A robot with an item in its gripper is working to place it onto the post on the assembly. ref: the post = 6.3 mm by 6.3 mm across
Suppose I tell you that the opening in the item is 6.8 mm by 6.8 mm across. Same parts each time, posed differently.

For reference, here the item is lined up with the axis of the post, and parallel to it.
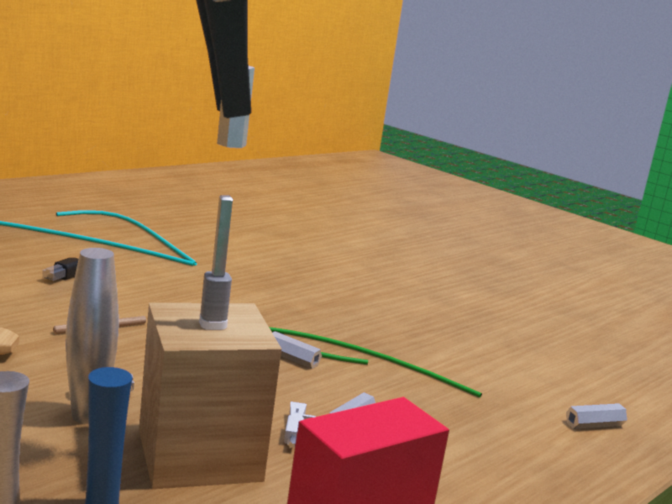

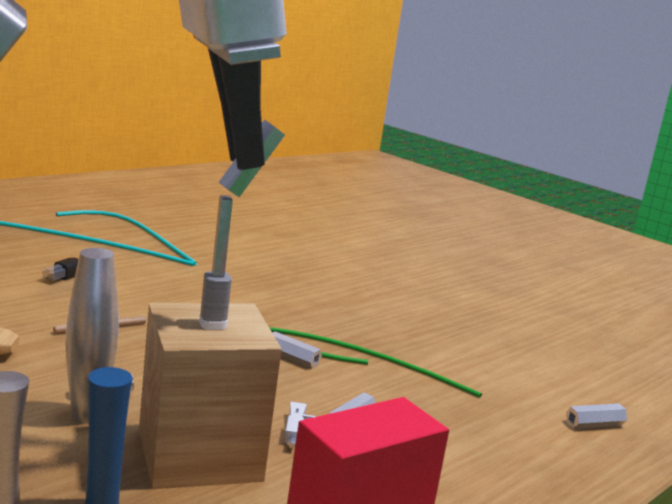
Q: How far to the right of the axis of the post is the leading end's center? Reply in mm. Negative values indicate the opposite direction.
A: 1

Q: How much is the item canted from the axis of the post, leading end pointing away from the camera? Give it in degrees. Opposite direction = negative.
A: -10

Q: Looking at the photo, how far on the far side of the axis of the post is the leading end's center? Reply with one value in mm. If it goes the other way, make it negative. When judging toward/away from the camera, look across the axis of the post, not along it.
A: -1

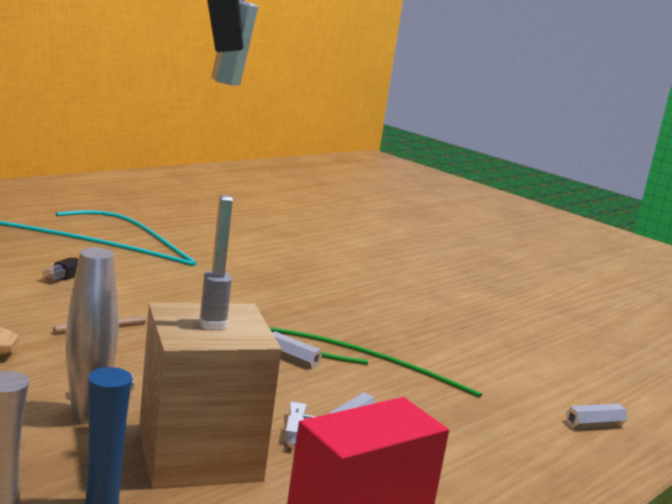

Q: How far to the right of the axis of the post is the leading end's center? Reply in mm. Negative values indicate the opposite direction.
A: -6

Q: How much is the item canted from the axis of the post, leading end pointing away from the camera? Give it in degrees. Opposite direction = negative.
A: 2

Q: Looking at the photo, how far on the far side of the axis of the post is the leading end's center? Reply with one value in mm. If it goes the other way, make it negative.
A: 6

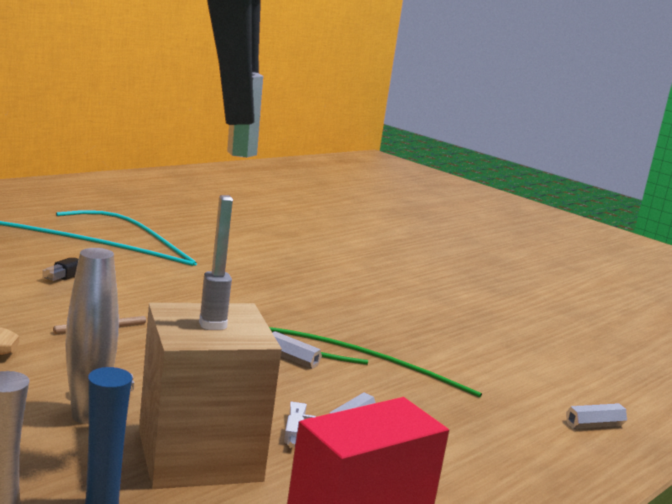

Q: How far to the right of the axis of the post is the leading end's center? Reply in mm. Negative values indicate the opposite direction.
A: 6

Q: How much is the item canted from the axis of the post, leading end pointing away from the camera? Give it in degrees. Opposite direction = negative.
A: 2

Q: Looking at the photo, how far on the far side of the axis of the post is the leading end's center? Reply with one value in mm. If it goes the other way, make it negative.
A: -7

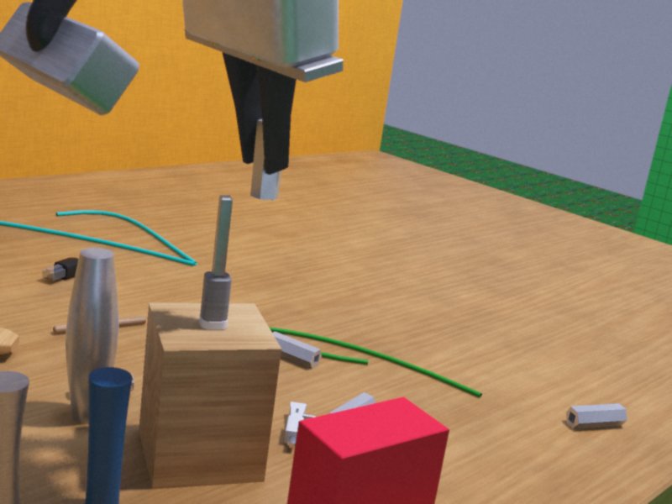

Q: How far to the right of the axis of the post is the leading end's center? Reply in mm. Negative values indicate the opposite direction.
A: 20

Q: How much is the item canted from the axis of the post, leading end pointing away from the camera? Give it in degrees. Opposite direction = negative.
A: -3

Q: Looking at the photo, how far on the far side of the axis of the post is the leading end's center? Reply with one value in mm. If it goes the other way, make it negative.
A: 5

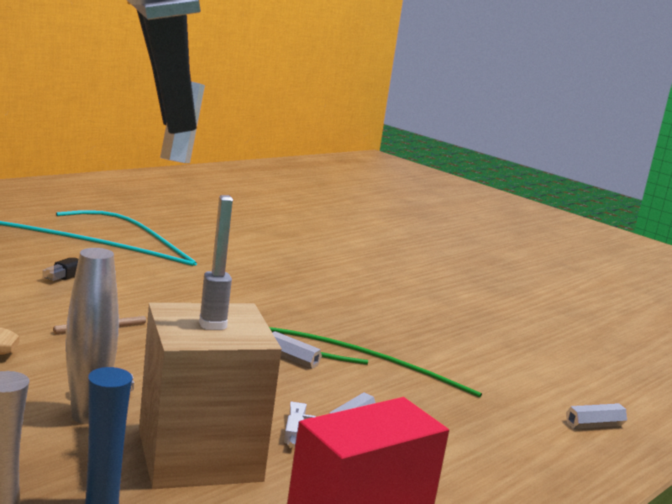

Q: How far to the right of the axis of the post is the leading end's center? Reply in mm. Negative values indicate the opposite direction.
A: -28

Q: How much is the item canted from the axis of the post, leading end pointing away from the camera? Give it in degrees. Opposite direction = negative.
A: -11

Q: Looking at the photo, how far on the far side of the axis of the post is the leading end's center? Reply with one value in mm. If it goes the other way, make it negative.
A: -5

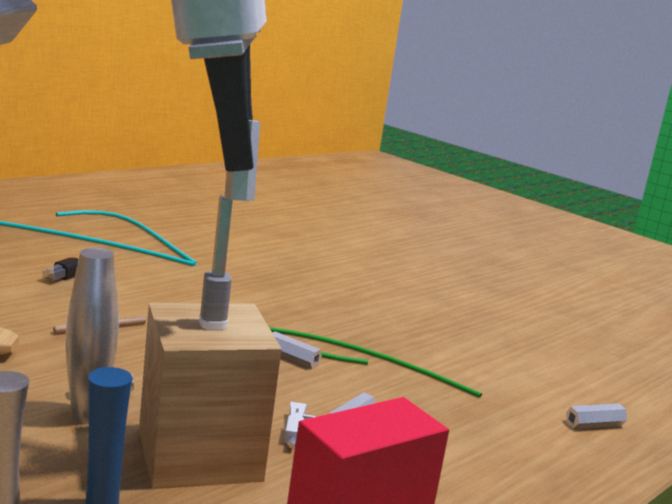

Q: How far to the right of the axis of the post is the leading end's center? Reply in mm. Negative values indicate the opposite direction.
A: 7

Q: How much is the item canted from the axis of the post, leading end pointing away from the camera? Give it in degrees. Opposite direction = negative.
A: -9

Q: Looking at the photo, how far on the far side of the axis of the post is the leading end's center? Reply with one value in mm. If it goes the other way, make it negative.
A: -10

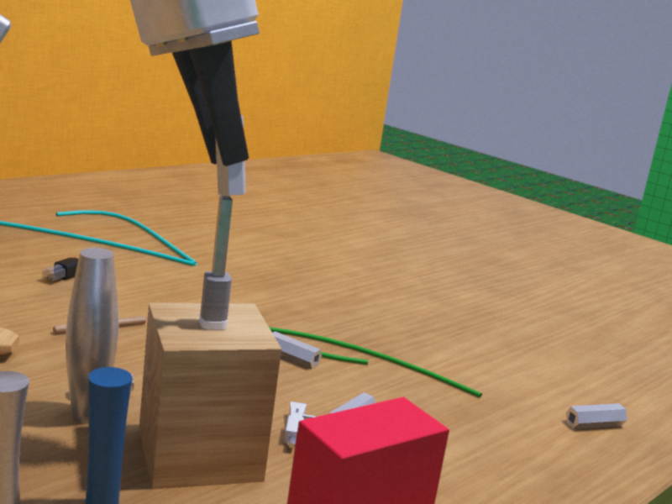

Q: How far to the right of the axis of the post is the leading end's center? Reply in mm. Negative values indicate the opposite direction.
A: 3

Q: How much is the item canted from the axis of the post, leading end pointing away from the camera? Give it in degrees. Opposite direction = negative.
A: -9

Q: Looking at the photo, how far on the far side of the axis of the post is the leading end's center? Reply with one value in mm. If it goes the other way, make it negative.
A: -2
